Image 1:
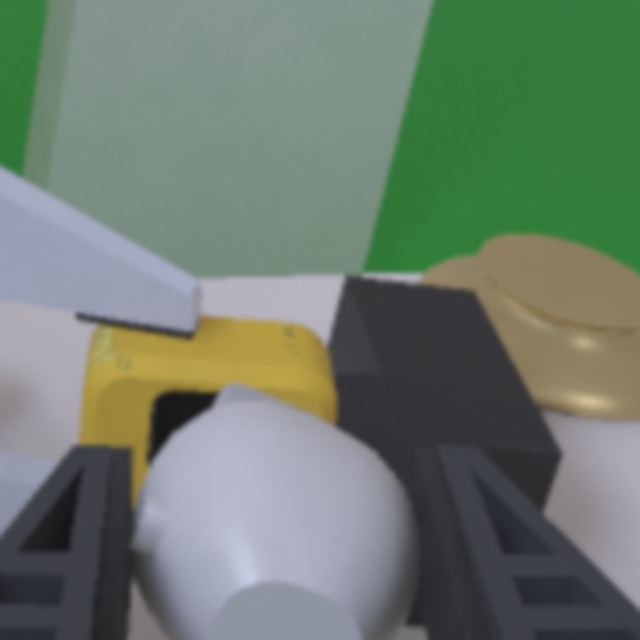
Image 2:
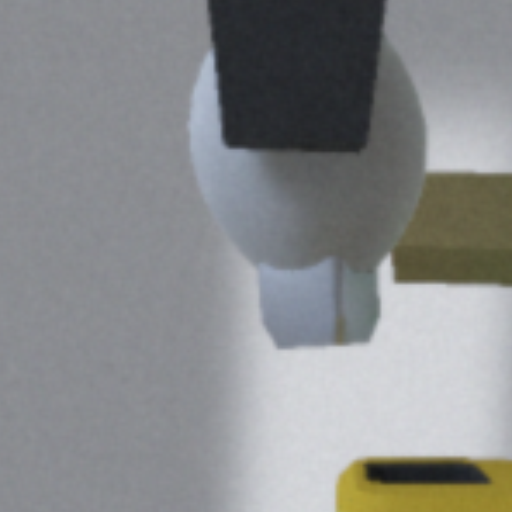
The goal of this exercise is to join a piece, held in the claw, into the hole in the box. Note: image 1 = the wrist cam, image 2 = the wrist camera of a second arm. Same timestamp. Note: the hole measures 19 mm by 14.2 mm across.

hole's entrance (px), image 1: [216, 437]
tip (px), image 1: [262, 426]
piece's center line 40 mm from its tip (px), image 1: [282, 619]
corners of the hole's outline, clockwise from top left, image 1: [158, 392], [283, 401], [273, 480], [150, 471]
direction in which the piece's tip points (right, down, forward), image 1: [-0.02, -0.26, 0.96]
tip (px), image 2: [325, 346]
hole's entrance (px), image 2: [424, 472]
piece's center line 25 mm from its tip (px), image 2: [312, 155]
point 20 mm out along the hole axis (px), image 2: [427, 321]
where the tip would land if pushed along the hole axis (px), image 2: [324, 466]
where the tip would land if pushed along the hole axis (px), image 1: [257, 362]
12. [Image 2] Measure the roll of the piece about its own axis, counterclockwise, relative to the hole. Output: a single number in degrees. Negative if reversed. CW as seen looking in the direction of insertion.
-20
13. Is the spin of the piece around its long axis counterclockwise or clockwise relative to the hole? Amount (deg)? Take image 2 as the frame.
clockwise, 20 degrees
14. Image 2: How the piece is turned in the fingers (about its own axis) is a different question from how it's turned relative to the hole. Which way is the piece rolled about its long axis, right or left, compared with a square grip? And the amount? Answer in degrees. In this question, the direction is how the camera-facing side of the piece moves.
left, 25 degrees
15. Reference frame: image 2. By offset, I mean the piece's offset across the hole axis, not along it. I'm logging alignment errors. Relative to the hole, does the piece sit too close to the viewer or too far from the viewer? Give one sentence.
It sits too far from the viewer.
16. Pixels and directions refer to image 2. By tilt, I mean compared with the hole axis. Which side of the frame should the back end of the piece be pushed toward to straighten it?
Right
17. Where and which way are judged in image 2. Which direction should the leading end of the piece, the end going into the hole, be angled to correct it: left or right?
left
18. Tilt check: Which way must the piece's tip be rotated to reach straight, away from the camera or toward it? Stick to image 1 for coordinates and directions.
The tip must be rotated 4° toward the camera.
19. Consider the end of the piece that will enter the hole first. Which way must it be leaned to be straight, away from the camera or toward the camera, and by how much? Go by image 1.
Toward the camera, 4°
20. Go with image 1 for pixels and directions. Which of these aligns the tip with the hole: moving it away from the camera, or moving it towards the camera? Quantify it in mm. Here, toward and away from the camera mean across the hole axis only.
away, 12.7 mm
